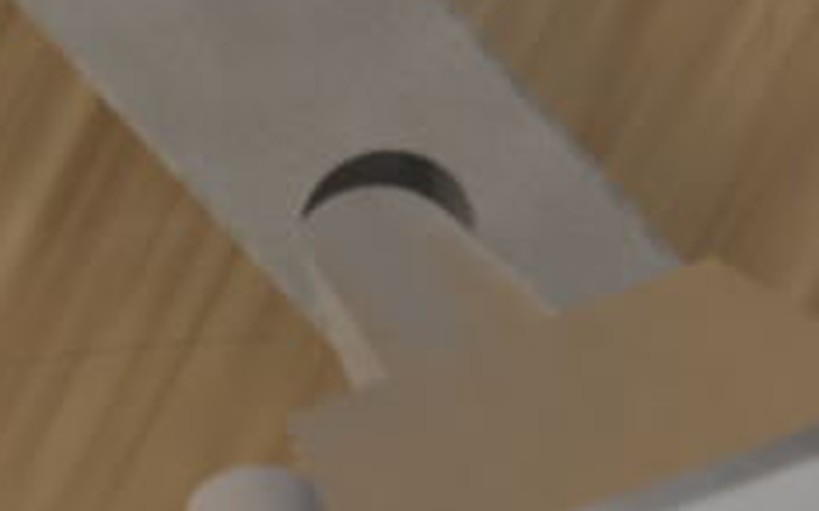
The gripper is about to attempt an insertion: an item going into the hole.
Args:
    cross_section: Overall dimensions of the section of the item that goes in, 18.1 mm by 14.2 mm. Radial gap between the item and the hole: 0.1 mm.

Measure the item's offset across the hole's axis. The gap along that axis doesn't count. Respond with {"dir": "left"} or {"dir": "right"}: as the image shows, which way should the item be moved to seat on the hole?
{"dir": "right"}
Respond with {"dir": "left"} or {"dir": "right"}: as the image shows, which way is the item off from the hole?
{"dir": "left"}
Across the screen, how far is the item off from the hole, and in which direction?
5.4 mm to the left
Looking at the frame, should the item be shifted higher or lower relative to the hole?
Lower
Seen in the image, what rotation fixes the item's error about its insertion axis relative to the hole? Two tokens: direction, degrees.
anticlockwise 21.5
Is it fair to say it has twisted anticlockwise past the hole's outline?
No
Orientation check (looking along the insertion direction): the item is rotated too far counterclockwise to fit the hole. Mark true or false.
False
